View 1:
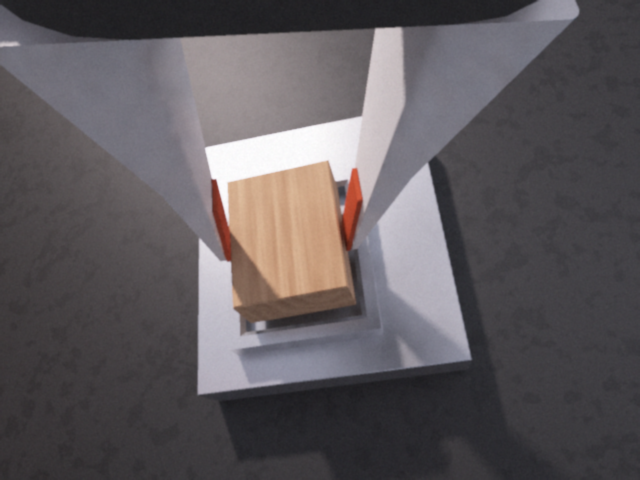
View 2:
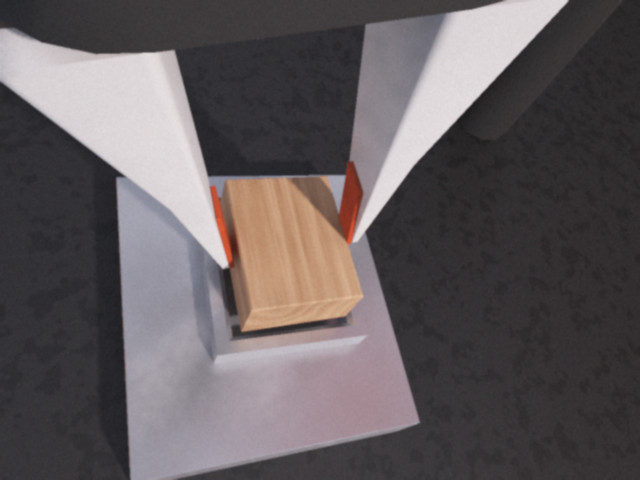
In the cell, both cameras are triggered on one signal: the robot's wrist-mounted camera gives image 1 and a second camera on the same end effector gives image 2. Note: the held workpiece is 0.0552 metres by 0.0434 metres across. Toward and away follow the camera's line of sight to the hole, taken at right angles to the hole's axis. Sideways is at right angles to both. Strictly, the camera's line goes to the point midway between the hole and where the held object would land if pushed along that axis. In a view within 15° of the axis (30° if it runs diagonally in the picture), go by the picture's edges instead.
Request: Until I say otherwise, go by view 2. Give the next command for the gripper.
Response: It's lined up and straight, so slide it straight in.

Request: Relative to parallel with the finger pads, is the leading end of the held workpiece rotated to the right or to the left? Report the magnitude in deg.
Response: 14° left
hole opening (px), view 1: (296,254)
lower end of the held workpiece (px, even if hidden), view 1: (296,252)
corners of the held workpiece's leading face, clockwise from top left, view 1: (245,206), (336,187), (354,303), (253,321)
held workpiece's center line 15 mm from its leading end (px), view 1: (287,237)
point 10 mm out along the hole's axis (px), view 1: (290,244)
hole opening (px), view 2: (280,260)
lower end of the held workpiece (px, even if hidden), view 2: (280,261)
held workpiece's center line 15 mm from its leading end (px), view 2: (288,245)
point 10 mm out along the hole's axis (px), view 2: (285,249)
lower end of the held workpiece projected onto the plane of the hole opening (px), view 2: (280,262)
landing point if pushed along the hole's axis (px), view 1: (296,252)
